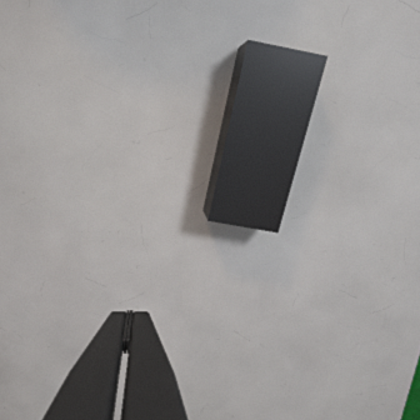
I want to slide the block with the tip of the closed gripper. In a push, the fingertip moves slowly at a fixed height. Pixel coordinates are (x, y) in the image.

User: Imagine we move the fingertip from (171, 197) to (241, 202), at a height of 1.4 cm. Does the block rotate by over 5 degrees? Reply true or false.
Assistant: true
